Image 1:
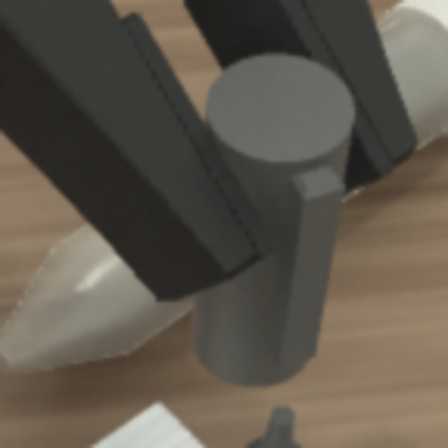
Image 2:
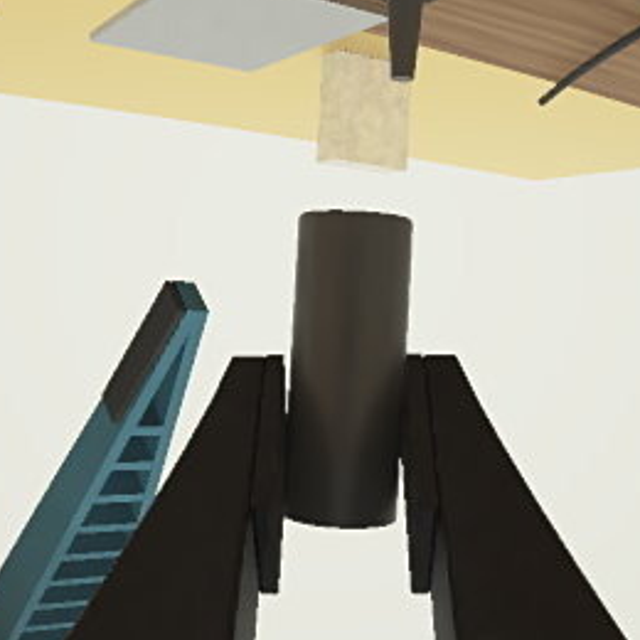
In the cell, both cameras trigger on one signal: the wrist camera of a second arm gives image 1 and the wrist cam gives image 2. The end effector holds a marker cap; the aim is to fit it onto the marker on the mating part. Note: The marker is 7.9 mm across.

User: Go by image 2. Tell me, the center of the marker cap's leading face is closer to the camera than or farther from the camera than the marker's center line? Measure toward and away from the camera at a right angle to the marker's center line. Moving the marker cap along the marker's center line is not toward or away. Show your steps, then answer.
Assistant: Image 2: leading end at (356, 217), marker at (402, 79)
Image 1: leading end at (252, 338), marker at (283, 415)
Let g be the gap along the axis, d the offset away from image 2's camera, and s the offset to the right in image 2
s ≈ -3.9 mm
In image 2 it looks 13.4 mm out along the axis: 0.97 g + 0.25 d + 0.01 s = 13.4
In image 1 it looks -3.9 mm across the axis (right is positive): 0.82 d + 0.57 s = -3.9
Solving: g = 14.4 mm, d = -2.0 mm
=> Closer
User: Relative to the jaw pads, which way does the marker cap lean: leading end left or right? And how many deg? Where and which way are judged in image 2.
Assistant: Right, 3 degrees
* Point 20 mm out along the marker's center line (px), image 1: (305, 290)
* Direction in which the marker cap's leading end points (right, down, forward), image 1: [-0.01, 0.55, 0.83]
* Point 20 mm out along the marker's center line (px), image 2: (393, 277)
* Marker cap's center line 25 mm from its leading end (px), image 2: (341, 475)
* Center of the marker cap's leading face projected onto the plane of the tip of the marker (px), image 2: (363, 72)
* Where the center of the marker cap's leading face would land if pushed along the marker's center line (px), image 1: (240, 425)
